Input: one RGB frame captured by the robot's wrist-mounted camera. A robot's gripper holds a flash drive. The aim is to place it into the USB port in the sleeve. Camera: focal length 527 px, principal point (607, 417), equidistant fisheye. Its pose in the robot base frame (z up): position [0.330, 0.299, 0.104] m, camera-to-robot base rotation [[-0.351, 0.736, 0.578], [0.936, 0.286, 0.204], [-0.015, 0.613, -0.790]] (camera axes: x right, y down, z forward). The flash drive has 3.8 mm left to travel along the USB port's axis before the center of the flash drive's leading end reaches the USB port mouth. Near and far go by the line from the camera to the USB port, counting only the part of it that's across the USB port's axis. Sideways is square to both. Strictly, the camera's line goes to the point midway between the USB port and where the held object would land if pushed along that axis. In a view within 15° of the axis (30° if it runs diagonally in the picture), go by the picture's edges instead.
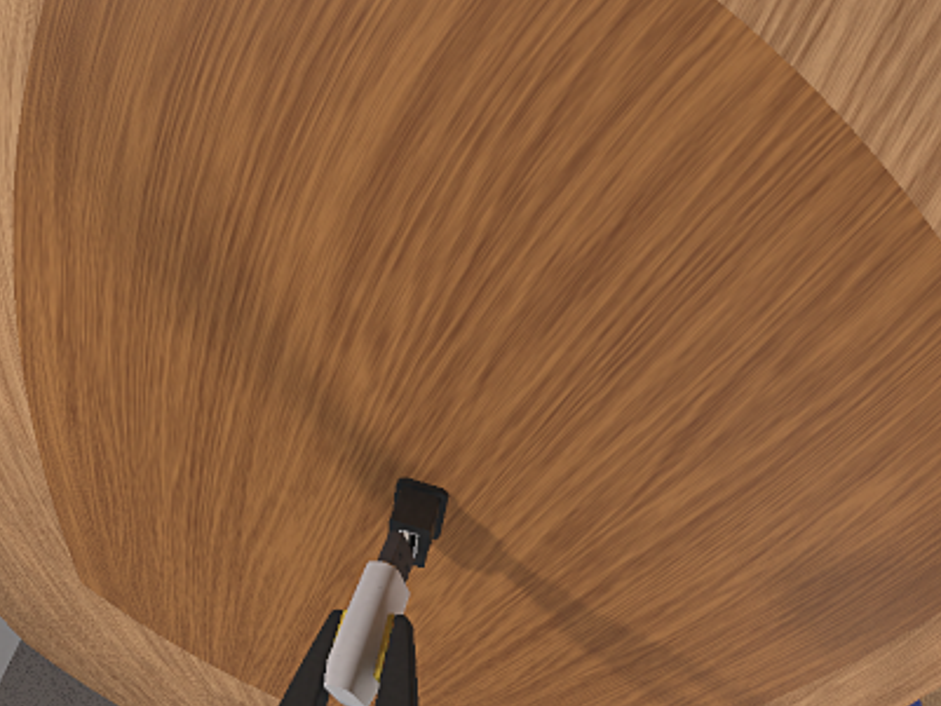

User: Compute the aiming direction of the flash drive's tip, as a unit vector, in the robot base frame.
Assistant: [0.00, 0.05, -1.00]
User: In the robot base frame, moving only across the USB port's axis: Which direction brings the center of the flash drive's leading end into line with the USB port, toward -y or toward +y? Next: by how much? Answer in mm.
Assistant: +y, 0.6 mm
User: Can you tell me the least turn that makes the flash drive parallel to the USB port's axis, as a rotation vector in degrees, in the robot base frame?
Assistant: [-3, 0, 0]
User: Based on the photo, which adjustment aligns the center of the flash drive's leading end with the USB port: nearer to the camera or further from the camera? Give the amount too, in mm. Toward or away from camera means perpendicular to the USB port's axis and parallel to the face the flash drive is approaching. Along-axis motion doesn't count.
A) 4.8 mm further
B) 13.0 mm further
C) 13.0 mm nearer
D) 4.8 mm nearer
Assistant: A
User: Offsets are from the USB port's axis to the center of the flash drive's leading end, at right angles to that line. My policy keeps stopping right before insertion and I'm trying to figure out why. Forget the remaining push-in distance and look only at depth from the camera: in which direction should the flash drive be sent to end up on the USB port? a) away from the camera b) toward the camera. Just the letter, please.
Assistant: a
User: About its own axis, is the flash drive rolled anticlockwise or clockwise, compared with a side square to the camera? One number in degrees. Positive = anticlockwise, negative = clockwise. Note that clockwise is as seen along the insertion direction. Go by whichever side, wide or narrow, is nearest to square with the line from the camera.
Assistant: 30
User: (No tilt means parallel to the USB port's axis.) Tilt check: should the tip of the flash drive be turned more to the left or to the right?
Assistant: left
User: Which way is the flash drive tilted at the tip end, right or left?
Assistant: Right
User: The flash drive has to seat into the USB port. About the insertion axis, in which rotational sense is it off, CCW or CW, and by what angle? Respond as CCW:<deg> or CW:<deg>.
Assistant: CCW:22
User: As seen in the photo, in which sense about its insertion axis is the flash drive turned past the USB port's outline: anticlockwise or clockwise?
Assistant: anticlockwise
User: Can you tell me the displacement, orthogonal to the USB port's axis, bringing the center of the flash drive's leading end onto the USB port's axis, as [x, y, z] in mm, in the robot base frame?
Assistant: [4.9, 0.6, 0.0]
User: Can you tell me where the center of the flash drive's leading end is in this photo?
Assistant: (402, 545)
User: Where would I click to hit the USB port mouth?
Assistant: (407, 545)
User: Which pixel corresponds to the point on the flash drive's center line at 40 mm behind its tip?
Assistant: (355, 669)
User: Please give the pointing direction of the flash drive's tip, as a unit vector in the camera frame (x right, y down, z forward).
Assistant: [0.06, -0.60, 0.80]
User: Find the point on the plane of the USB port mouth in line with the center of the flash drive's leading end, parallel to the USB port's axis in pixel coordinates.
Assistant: (406, 534)
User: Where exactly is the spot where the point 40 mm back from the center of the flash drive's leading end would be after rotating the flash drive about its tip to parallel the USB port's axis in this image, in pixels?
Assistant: (362, 671)
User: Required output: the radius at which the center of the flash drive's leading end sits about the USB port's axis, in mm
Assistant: 4.9 mm
